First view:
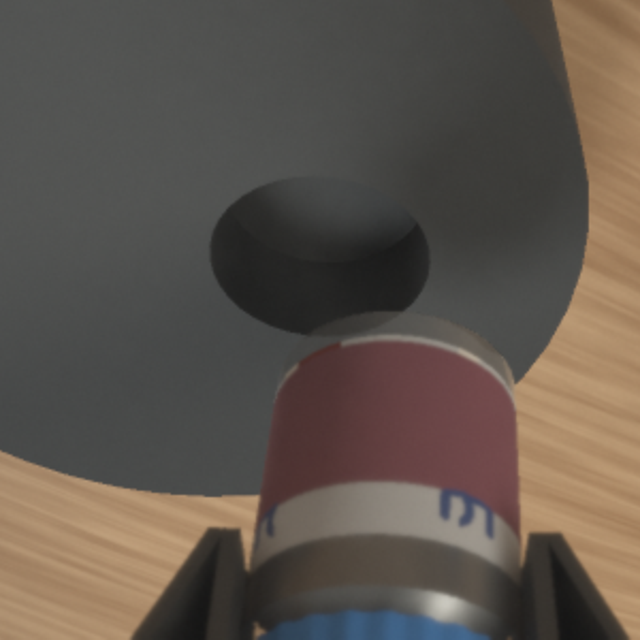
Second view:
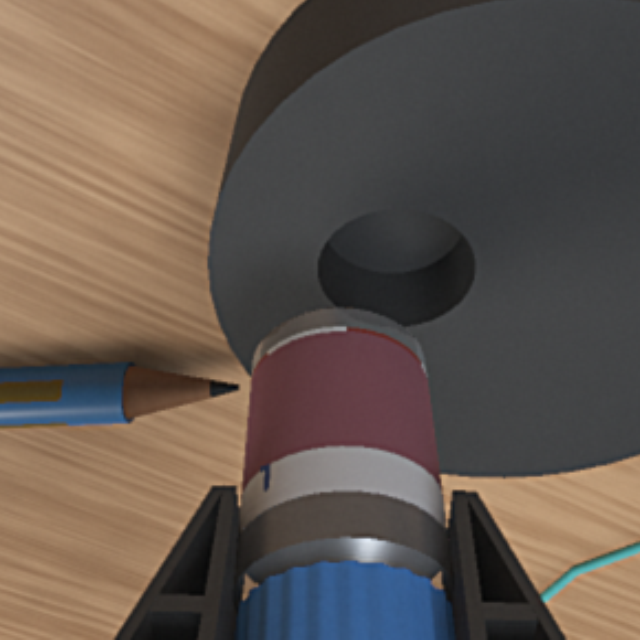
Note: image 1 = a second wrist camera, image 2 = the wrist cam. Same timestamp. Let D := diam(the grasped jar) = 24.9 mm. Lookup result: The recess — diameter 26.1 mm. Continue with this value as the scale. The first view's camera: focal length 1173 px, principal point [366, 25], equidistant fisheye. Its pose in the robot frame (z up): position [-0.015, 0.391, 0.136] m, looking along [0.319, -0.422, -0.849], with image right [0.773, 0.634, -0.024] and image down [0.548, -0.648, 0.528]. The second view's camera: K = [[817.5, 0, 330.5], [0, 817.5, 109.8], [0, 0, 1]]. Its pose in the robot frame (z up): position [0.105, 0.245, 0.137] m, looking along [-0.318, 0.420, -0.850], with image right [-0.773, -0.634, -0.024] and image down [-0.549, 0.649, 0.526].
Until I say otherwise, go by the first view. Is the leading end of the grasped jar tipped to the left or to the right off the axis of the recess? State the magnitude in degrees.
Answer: Right, 2°

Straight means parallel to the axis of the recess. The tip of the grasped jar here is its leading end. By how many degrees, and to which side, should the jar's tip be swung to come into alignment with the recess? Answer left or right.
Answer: 2 degrees, left

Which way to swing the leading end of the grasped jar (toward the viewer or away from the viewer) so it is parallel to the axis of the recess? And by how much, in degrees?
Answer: Toward, 1°
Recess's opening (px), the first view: [319, 261]
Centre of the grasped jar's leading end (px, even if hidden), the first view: [397, 380]
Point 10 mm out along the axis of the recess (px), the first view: [314, 322]
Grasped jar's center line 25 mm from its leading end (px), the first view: [385, 577]
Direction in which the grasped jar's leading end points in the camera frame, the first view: [0.06, -0.51, 0.86]
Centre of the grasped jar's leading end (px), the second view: [338, 357]
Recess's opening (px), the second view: [396, 271]
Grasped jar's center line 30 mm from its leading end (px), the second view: [343, 565]
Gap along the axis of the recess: 18 mm
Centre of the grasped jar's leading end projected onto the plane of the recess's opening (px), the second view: [340, 270]
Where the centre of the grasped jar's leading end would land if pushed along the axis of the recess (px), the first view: [397, 262]
